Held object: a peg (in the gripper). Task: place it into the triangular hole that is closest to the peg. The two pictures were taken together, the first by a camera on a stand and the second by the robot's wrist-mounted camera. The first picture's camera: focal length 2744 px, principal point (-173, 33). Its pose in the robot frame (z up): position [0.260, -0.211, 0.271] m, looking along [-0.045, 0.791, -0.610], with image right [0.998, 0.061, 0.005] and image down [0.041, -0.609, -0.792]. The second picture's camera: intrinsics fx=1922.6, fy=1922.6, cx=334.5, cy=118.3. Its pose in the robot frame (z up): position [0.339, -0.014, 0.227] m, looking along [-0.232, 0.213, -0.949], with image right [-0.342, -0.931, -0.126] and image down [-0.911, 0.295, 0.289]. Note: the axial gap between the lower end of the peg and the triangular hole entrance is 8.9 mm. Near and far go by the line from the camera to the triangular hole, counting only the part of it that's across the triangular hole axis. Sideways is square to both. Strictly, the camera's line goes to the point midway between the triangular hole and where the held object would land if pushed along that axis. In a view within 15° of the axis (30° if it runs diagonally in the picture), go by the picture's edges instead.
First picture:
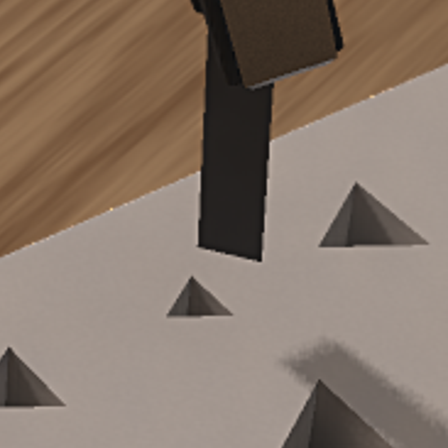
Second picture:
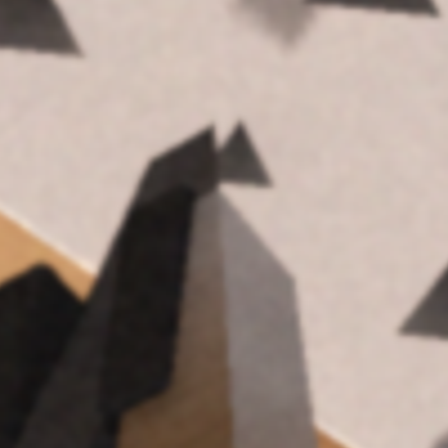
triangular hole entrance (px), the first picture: (197, 302)
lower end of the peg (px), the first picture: (234, 242)
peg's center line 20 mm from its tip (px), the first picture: (241, 120)
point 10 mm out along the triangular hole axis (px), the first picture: (204, 242)
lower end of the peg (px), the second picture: (194, 160)
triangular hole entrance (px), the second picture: (237, 163)
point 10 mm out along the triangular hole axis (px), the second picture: (220, 193)
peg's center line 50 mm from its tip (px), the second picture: (103, 387)
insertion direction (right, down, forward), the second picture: [0.13, -0.29, 0.95]
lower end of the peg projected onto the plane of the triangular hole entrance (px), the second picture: (211, 133)
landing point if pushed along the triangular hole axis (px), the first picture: (227, 295)

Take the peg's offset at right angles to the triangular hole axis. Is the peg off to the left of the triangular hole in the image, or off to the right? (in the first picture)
It's off to the right.

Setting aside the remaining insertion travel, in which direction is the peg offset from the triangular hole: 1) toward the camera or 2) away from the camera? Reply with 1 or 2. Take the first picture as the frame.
2

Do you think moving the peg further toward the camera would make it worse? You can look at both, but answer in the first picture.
No

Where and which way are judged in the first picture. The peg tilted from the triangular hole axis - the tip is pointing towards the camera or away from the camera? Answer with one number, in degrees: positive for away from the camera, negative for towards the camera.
+3

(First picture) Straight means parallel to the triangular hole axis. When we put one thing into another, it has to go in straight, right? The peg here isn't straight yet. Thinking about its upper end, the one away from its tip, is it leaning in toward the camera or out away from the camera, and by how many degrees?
In toward the camera, 3 degrees.

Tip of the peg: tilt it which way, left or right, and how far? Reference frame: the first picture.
3° to the left

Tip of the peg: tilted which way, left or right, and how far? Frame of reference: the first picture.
3° to the right

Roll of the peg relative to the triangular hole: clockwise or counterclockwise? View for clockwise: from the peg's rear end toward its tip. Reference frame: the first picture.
clockwise

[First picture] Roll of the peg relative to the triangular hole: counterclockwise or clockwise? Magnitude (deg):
clockwise, 24 degrees

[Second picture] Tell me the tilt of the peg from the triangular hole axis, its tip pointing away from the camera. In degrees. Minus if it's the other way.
0

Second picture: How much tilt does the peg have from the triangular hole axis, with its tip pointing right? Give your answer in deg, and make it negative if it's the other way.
-4
